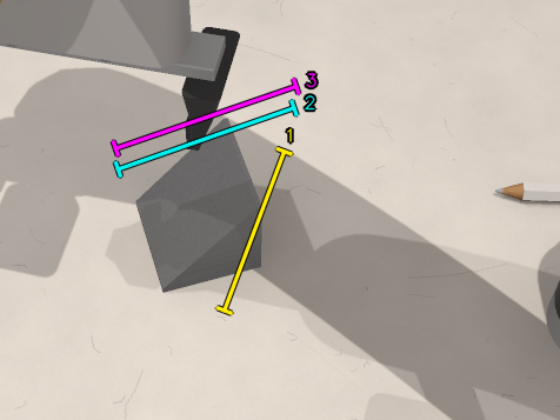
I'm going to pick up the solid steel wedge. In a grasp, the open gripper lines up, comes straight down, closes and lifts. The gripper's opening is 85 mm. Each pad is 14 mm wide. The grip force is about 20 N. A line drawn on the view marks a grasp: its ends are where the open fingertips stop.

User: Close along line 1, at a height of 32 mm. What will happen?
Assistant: It slips out as the fingers close.
